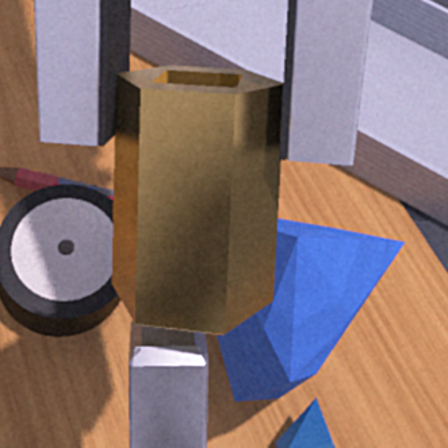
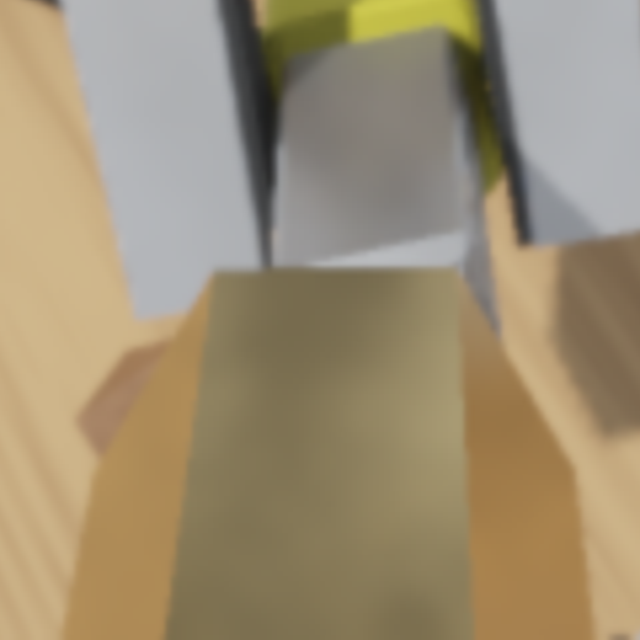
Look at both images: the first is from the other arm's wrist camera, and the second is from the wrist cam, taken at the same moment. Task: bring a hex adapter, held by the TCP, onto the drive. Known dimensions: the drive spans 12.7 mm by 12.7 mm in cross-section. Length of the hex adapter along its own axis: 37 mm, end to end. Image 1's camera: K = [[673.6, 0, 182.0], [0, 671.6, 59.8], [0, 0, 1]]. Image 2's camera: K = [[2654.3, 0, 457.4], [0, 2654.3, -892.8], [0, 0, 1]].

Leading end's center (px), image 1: (191, 293)
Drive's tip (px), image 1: (167, 330)
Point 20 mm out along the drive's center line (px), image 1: (168, 218)
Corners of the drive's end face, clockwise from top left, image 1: (137, 312), (197, 311), (201, 349), (135, 350)
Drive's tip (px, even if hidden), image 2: (392, 370)
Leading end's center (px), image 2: (334, 468)
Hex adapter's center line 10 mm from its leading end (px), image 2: (330, 574)
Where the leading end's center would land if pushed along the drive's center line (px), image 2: (335, 423)
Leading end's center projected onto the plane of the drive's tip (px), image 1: (190, 321)

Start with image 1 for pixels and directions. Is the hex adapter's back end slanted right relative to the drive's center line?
Yes

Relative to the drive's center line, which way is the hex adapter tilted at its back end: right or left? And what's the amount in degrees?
2° right

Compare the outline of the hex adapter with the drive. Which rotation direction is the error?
Clockwise

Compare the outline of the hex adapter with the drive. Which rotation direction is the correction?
Counterclockwise

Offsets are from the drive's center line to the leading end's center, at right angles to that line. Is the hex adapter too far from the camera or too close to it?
Too far from the camera, by 2.4 mm.

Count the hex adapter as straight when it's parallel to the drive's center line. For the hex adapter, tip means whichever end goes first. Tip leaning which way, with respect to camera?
Toward the camera.

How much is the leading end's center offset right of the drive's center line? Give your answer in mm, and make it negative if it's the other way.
3.8

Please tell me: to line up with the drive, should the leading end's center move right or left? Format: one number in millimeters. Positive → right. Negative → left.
-3.8

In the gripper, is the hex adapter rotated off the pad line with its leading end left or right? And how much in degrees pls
0°

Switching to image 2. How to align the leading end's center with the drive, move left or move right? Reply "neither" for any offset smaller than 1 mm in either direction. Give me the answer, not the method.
Right

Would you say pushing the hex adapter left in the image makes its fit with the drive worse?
Yes
